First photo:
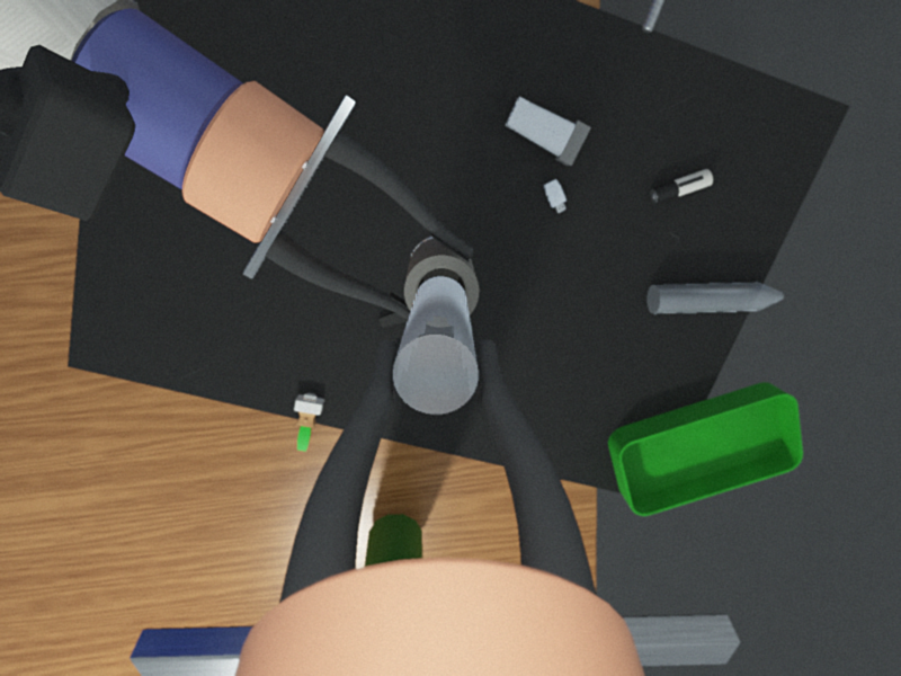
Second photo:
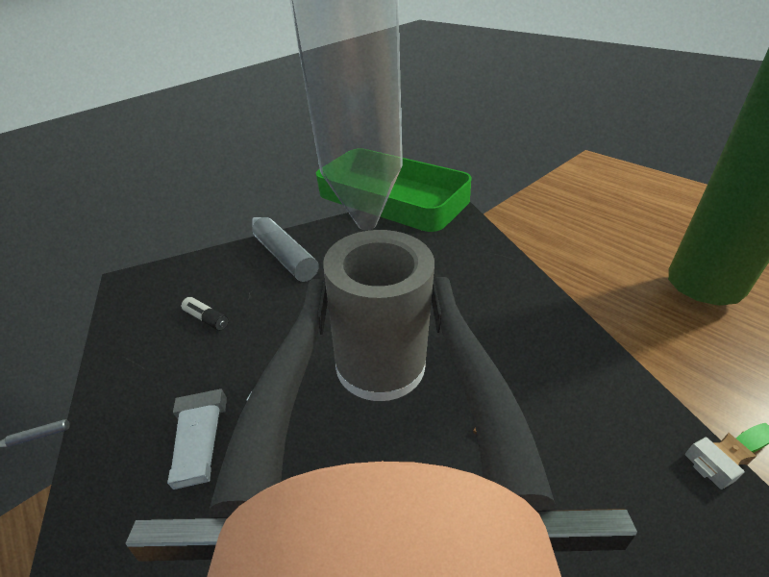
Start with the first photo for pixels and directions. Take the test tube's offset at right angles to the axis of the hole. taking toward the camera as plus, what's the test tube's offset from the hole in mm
+5.2 mm

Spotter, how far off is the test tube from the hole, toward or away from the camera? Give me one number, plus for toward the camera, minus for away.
+5.2 mm

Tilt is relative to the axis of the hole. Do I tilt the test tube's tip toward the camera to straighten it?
Yes.
